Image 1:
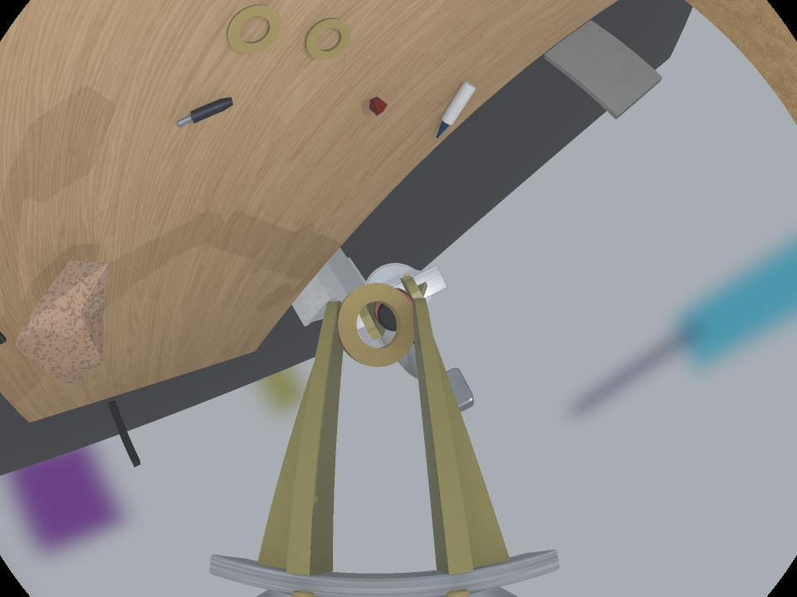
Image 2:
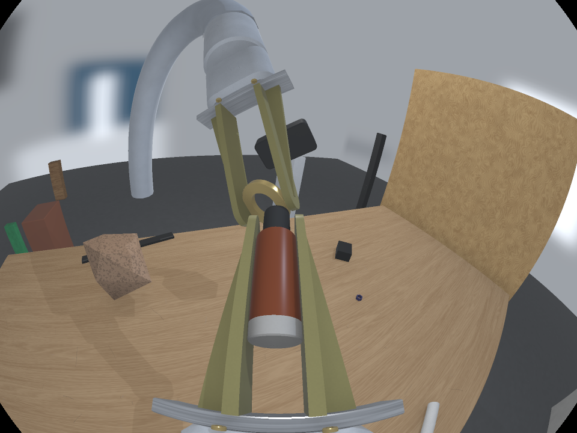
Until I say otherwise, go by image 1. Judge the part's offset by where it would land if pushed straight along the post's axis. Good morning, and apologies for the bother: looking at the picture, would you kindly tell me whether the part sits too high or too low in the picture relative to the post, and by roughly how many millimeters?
Too low, by 3.6 mm
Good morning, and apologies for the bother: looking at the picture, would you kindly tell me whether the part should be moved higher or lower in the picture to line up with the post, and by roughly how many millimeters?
Higher, by 3.6 mm
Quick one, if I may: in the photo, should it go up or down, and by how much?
Up, 3.6 mm
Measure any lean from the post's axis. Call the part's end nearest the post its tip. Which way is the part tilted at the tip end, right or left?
Left
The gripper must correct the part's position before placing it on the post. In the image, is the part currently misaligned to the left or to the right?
To the left
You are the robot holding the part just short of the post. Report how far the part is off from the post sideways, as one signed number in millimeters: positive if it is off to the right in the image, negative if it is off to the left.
-7.8 mm
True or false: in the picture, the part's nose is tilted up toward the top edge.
False
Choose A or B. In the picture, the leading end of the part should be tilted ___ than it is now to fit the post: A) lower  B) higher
B
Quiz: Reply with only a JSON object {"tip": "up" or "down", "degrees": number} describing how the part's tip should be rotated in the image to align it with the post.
{"tip": "up", "degrees": 10}
